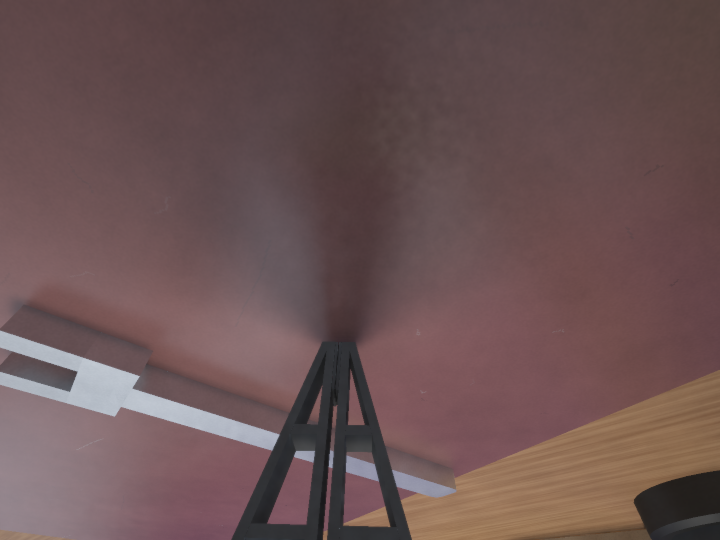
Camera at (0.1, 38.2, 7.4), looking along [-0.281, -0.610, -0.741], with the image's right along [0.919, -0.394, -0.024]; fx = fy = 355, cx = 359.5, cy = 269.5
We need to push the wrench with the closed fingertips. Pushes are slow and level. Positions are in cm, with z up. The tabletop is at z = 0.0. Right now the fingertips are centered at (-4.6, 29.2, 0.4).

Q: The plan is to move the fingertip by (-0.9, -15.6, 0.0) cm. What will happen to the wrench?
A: It slides, and turns clockwise by about 10° (seen from above).

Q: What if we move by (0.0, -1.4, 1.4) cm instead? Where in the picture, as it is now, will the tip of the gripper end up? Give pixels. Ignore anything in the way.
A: (354, 407)

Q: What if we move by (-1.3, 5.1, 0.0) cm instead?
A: (211, 254)
